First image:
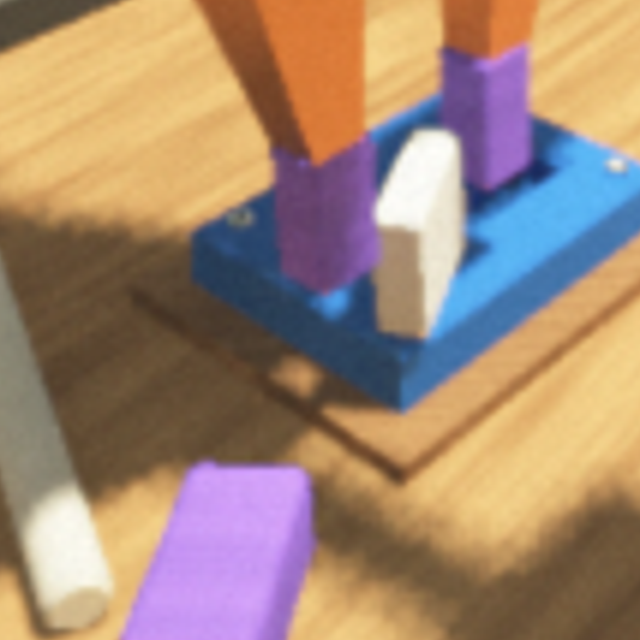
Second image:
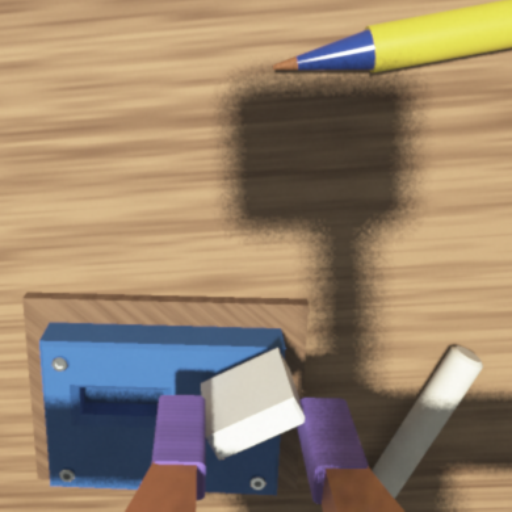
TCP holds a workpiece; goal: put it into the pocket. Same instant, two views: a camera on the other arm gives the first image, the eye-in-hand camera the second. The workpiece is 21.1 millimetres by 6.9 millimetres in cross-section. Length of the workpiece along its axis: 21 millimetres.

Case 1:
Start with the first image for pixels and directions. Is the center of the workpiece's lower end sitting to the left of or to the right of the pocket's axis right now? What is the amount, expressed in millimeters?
Left, 11.1 mm

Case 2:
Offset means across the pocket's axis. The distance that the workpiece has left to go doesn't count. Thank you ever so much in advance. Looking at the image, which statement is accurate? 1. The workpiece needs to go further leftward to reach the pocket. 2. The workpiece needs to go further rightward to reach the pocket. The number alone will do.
2

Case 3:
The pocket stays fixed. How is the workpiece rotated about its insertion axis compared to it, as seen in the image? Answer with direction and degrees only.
counterclockwise 28 degrees

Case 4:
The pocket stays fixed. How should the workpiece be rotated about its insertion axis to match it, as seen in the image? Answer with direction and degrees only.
clockwise 28 degrees

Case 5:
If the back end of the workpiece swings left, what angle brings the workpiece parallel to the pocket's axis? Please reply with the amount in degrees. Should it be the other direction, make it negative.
-4

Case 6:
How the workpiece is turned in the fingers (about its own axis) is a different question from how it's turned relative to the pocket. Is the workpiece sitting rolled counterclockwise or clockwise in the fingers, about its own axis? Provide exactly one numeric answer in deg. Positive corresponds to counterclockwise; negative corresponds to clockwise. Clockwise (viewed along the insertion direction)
28

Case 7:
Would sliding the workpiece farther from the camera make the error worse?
No

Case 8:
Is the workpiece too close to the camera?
Yes.
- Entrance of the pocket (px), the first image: (500, 179)
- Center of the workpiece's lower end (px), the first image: (424, 288)
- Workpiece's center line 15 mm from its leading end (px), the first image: (418, 206)
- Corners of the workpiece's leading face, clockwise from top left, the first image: (424, 243), (458, 247), (424, 336), (387, 332)
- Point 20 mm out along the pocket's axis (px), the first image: (503, 75)
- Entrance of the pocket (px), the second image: (120, 406)
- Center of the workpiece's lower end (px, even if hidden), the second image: (244, 374)
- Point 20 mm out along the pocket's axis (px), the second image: (107, 461)
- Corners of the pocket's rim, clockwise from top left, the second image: (77, 391), (163, 394), (163, 421), (78, 418)
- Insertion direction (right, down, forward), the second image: [0.05, -0.28, 0.96]
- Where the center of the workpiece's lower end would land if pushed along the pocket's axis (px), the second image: (244, 367)
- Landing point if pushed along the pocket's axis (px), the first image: (424, 304)

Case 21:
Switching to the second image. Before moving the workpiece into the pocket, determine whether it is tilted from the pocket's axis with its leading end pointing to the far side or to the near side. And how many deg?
Near side, 1 degree

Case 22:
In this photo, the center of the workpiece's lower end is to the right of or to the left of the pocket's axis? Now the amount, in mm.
Right, 30.5 mm
